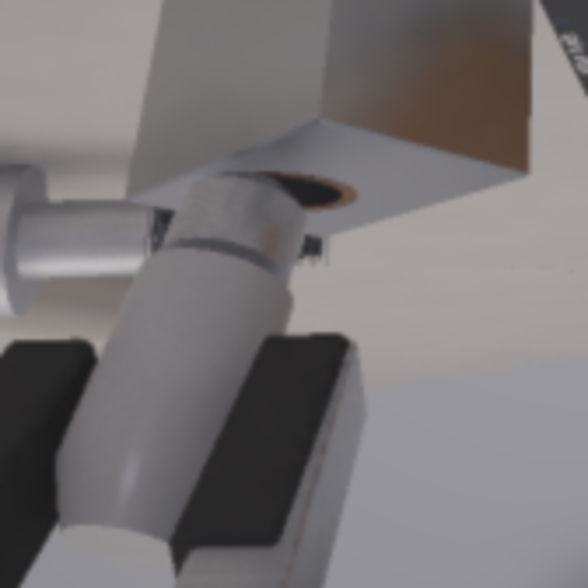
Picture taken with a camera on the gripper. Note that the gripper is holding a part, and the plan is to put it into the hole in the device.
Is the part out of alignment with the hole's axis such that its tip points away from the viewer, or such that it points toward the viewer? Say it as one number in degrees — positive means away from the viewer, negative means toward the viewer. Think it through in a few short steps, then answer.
If it were straight, the part would be seen about 75° from end-on
It's seen about 61° from end-on
Its back end leans 75 - 61 = 14° toward the viewer, so its tip points away from the viewer
So: 14

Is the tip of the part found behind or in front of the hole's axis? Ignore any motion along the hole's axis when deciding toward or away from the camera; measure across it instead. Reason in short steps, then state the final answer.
Tip at (252, 195), hole at (283, 193)
Gap along the axis ≈ 3.0 mm
Pushed straight in, it lands at (255, 174)
Its miss has a component of 17.1 px toward the viewer
Scale that way ≈ 1.9 px/mm
Offset = 17.1 / 1.9 = 9.0 mm
So: In front

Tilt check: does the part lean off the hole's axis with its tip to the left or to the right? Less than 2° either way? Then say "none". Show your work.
Tip at (252, 195)
30 mm back along its center line: (170, 413)
If it were straight, that would be at (219, 432)
The difference has a component of 49.4 px to the left
At about 8.67 px/mm, that's 49.4 / 8.67 = 5.7 mm
Its back end leans asin(5.7 / 30) = 11° that way, so its tip points to the right
So: Right

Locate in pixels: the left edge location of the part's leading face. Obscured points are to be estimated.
(209, 185)

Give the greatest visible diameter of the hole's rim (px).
122

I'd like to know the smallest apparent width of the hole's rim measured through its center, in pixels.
31
